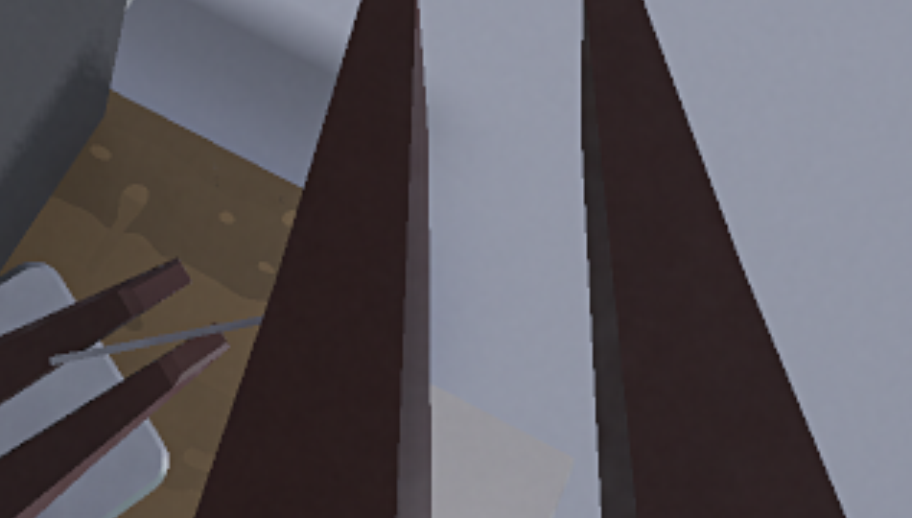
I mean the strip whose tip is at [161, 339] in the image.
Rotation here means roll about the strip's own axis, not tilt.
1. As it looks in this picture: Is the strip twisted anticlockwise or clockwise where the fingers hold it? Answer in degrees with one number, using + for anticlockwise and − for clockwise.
-22
